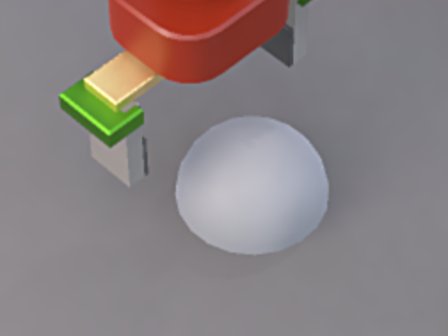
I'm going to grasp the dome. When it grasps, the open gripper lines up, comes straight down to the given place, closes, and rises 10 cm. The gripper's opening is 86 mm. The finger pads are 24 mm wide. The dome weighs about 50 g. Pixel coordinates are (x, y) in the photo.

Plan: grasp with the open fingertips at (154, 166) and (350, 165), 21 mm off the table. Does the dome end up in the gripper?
No
